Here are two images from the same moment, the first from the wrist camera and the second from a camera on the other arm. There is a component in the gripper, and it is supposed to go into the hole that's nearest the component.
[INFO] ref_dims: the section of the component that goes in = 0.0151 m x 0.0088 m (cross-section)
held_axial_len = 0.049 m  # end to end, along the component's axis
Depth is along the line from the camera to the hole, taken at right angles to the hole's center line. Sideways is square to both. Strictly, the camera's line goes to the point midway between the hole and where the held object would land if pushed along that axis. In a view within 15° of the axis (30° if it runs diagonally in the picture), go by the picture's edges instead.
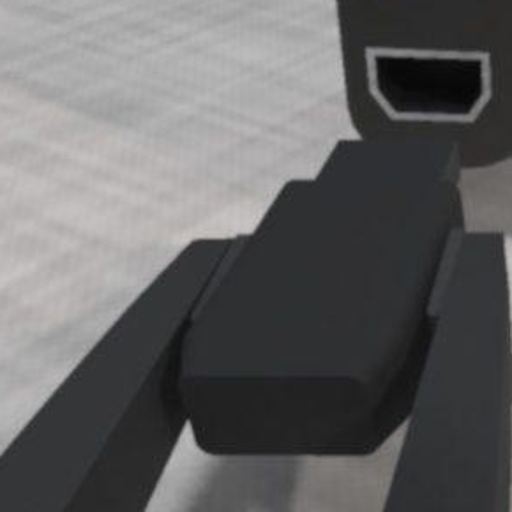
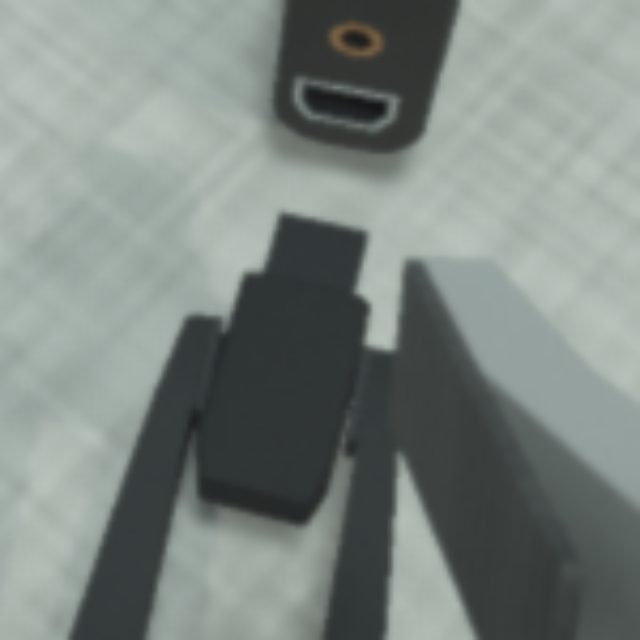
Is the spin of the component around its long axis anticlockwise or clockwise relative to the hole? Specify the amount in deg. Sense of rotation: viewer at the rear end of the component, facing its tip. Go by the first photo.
anticlockwise, 3.4°
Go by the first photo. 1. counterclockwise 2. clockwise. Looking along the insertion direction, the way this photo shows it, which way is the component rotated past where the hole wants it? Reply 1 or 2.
1
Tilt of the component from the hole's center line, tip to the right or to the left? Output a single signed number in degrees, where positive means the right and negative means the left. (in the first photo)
2.8
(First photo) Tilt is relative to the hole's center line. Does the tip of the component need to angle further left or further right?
Further left
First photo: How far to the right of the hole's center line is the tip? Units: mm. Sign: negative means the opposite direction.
0.6
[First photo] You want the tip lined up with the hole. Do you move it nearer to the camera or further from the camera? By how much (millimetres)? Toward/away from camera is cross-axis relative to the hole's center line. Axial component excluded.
further, 0.8 mm
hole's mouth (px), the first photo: (430, 85)
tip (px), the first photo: (402, 169)
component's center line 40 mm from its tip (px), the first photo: (308, 358)
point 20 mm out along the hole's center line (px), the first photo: (405, 149)
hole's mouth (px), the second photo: (344, 105)
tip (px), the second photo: (323, 233)
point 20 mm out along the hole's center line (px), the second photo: (324, 201)
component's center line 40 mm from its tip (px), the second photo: (266, 448)
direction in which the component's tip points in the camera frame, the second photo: [0.30, -0.78, 0.54]
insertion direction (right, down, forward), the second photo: [0.25, -0.79, 0.55]
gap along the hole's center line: 26.5 mm
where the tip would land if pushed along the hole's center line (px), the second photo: (349, 105)
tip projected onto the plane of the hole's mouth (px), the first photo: (435, 82)
